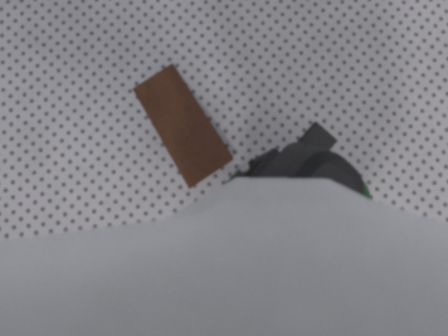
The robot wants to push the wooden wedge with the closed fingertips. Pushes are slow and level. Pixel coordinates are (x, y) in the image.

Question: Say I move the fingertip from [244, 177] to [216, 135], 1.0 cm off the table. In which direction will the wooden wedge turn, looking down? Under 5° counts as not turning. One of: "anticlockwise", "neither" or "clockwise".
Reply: anticlockwise
